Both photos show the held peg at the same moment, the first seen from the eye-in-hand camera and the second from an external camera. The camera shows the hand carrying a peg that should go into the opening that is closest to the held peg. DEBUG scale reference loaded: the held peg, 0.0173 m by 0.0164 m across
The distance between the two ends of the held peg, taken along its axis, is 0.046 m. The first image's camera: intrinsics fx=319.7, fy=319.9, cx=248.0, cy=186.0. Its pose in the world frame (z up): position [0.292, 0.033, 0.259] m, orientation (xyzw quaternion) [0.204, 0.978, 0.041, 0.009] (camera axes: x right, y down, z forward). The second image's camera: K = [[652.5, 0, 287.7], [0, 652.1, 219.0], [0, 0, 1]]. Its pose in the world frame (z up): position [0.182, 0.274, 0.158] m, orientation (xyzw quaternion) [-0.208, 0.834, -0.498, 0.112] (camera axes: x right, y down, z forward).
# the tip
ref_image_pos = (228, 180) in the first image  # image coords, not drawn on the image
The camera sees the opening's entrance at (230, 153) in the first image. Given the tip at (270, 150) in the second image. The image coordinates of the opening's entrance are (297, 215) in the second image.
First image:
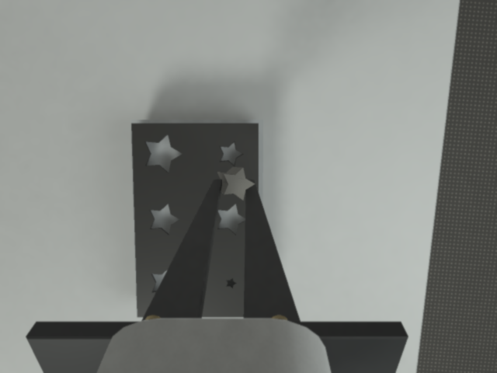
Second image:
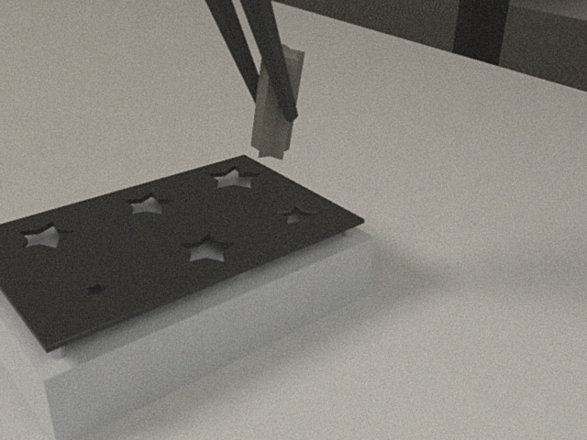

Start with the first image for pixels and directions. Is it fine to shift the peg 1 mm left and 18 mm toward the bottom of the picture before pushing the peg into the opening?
No. That move goes the wrong way. Tilt the peg's rear end 9.9° left, pivoting on its tip. Move the peg 1 mm left and 18 mm toward the top of the picture. Then slide it straight in.
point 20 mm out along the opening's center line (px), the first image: (228, 153)
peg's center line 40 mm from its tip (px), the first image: (236, 183)
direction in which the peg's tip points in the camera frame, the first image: [-0.17, -0.07, 0.98]
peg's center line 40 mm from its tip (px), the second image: (282, 65)
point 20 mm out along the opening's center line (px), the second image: (299, 177)
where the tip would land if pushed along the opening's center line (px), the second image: (269, 226)
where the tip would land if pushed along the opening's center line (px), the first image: (231, 176)
